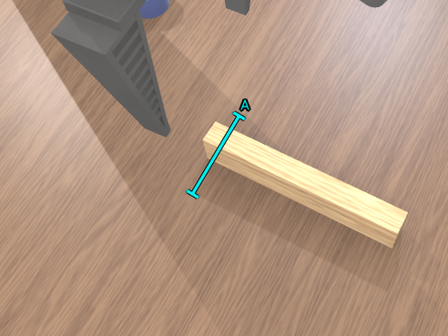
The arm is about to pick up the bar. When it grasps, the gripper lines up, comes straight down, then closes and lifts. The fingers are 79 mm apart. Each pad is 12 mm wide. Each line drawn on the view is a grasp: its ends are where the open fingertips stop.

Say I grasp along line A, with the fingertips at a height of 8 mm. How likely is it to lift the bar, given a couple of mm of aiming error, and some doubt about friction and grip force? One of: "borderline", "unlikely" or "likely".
likely
